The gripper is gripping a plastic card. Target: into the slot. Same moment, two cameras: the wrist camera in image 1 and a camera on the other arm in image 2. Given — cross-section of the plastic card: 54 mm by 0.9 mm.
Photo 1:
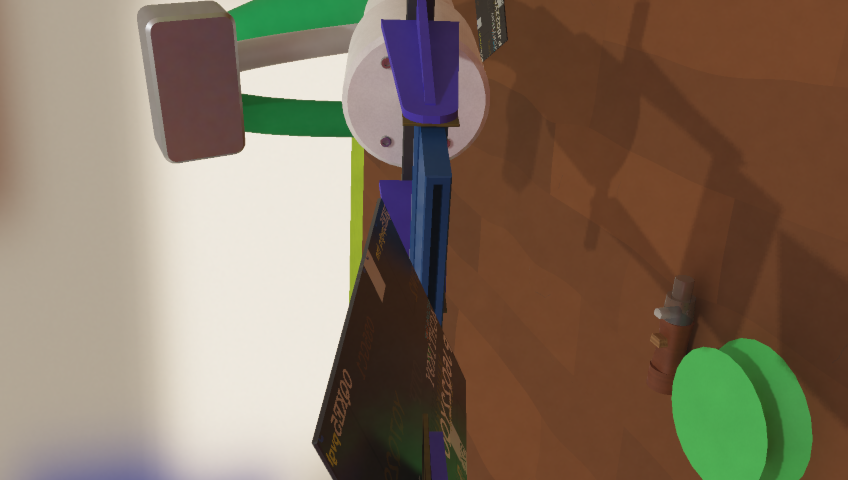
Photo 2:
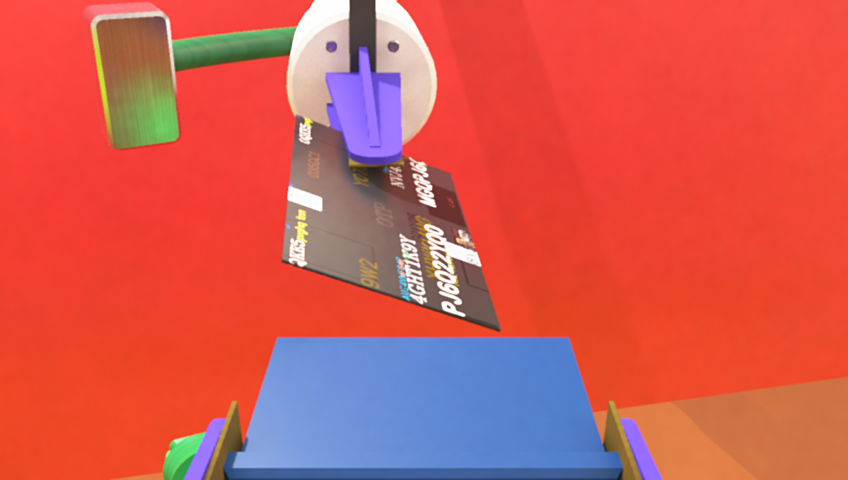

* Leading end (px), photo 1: (424, 293)
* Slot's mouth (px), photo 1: (433, 277)
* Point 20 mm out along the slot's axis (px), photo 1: (437, 323)
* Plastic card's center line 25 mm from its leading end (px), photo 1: (419, 350)
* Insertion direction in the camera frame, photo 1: [-0.04, -0.51, 0.86]
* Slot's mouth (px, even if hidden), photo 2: (423, 350)
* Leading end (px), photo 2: (396, 297)
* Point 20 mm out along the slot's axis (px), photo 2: (423, 301)
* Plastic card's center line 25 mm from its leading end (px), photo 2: (388, 241)
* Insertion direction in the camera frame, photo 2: [0.00, 0.42, -0.91]
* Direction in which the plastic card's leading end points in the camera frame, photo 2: [0.11, 0.50, -0.86]
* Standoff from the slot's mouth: 16.2 mm
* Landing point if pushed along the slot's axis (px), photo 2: (393, 337)
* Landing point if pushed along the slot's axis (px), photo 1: (421, 258)
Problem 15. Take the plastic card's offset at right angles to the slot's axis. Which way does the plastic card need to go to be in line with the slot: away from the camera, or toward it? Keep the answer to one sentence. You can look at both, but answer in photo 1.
It needs to go away from the camera.
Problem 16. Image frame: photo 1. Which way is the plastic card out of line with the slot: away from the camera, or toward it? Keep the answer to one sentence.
It is out of line toward the camera.
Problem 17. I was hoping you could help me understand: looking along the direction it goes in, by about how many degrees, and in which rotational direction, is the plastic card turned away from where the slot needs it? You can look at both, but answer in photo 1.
24.7° counterclockwise
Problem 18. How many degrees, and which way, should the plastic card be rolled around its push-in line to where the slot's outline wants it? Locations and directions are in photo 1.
24.7° clockwise.
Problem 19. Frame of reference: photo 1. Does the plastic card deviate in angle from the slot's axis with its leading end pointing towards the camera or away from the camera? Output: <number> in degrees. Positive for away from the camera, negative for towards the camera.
6.7
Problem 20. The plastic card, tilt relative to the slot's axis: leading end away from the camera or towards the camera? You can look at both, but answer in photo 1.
Away
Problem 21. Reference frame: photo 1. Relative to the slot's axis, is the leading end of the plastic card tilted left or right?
Right
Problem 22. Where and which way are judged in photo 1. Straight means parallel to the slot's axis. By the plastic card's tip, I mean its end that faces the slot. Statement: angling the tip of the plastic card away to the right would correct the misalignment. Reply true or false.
false
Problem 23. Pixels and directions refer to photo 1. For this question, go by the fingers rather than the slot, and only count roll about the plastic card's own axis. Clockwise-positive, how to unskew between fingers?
+23.1°
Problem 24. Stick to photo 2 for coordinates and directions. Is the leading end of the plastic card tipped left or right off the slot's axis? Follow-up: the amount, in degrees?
6.4 deg right
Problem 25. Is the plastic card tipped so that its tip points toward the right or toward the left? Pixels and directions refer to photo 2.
Its tip points toward the right.
